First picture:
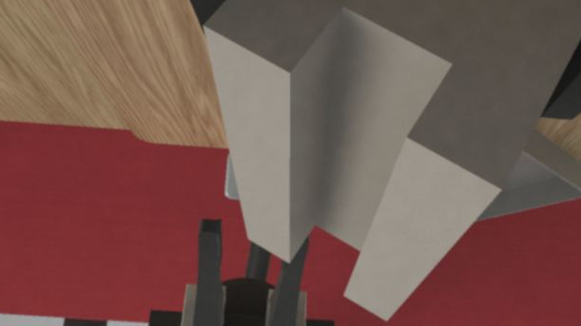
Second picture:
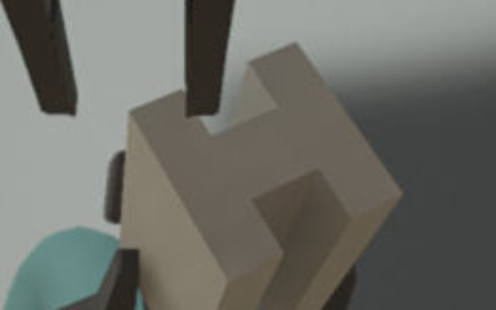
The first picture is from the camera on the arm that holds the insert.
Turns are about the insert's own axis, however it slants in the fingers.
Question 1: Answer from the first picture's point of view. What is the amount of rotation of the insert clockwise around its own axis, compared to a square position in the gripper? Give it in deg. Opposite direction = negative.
+27
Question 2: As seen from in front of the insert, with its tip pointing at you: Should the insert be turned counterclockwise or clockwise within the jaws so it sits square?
Clockwise
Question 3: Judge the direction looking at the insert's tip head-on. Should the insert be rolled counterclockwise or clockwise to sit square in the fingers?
Clockwise
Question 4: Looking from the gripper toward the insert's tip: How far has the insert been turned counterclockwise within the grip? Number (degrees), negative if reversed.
-27
